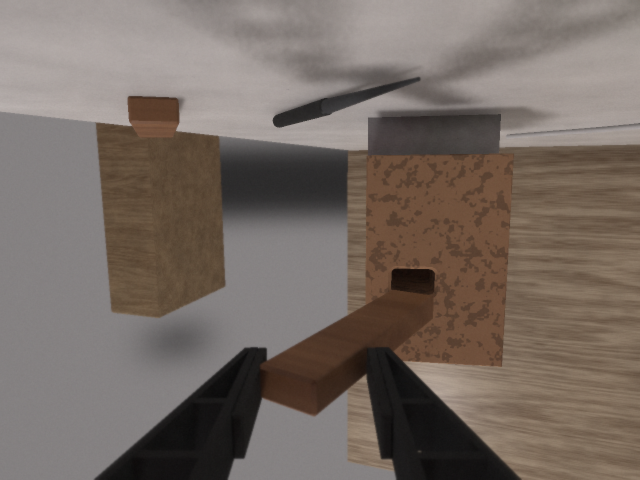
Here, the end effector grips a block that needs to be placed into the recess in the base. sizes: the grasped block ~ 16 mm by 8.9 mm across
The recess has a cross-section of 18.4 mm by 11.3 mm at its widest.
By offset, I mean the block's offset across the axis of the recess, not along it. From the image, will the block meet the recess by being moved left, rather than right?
No

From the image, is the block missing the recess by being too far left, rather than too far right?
Yes

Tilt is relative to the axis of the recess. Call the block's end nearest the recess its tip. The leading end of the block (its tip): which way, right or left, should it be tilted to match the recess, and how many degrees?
Left, 24°

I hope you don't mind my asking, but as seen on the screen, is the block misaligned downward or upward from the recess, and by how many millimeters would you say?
Upward, 1 mm

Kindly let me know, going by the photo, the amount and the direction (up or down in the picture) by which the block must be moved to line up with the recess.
Down, 1 mm

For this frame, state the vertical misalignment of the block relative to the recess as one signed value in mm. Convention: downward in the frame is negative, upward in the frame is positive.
+1 mm
